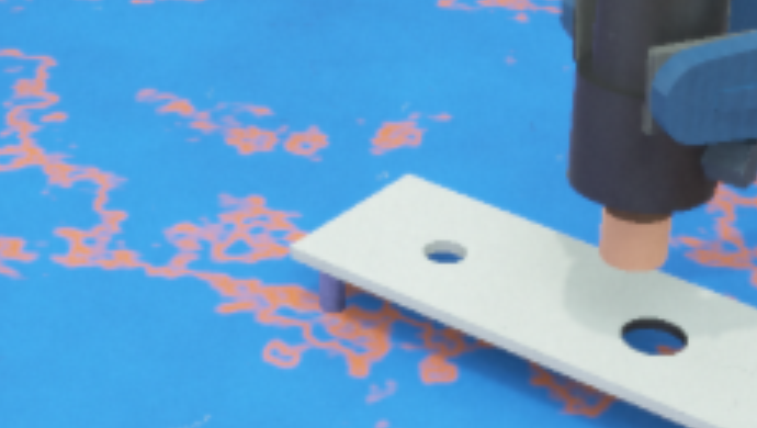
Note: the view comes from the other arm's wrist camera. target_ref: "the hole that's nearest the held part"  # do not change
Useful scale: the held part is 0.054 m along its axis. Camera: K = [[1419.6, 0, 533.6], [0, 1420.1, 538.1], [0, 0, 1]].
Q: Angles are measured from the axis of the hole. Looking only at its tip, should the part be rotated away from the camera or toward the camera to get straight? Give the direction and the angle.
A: Away from the camera, 3°
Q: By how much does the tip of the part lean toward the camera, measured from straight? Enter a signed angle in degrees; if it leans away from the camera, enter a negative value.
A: 3°
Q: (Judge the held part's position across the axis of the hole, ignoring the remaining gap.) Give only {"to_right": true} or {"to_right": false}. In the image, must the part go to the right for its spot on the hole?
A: {"to_right": true}
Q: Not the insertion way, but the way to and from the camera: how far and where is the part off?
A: 4 mm too close to the camera
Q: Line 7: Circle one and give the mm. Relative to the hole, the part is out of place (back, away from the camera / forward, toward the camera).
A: Forward, toward the camera, 4 mm
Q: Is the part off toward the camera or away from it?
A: toward
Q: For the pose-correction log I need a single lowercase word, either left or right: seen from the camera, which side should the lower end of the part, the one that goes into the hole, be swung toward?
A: left
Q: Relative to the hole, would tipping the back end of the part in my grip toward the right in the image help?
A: Yes
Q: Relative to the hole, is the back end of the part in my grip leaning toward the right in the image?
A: No
